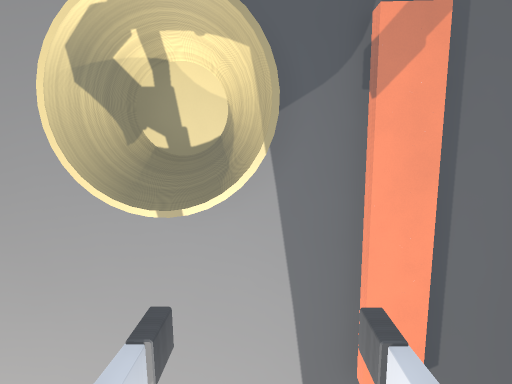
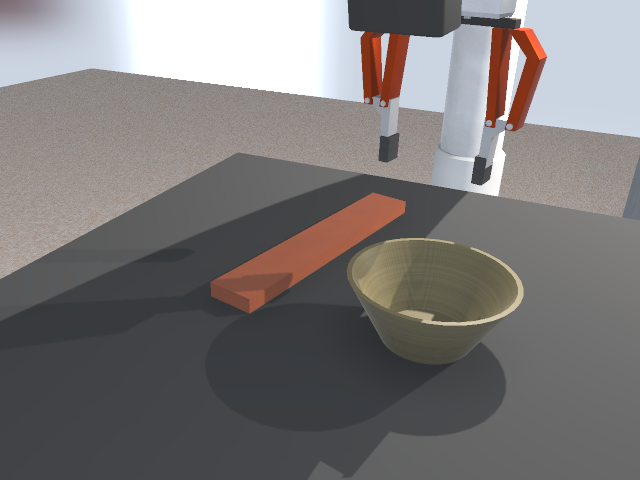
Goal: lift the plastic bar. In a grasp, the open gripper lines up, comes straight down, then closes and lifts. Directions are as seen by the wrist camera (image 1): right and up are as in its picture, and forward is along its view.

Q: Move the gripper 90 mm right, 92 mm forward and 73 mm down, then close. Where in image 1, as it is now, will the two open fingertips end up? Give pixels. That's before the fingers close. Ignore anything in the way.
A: (337, 373) and (443, 374)

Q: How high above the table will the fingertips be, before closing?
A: 6 mm

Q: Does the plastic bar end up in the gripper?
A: Yes
